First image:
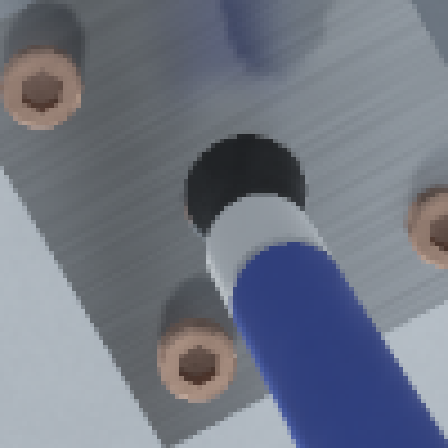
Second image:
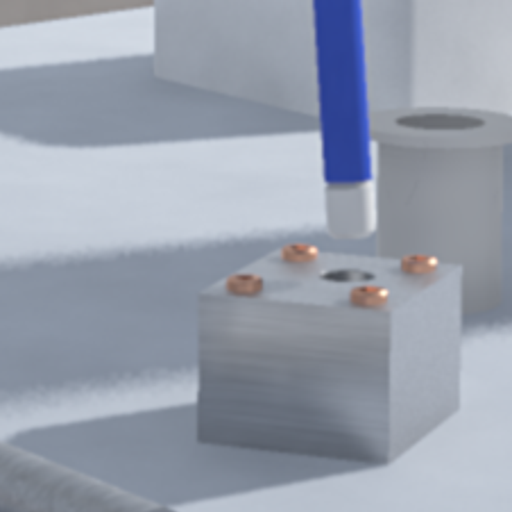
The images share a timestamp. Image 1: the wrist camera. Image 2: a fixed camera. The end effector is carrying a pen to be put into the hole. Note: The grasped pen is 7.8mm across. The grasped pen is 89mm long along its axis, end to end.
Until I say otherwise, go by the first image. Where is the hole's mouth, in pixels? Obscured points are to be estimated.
(246, 194)
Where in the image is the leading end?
(256, 241)
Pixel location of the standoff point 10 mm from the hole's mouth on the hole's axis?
(264, 254)
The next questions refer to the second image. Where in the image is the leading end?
(351, 236)
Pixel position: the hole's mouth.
(347, 275)
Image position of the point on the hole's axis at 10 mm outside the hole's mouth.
(347, 213)
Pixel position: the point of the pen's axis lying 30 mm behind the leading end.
(339, 47)
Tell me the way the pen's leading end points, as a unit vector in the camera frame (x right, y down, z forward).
[0.06, 1.00, -0.04]
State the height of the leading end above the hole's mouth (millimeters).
6 mm
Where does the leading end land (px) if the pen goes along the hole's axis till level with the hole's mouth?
(351, 275)
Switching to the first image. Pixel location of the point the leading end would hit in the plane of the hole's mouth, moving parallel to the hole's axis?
(245, 205)
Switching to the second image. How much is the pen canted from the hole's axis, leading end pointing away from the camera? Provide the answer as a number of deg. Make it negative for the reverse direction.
-5
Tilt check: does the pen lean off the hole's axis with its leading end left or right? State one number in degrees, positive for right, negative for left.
4
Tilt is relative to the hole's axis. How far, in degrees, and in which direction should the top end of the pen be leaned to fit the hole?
4° to the right
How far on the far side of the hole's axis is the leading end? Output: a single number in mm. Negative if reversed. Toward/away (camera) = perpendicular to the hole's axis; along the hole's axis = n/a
1
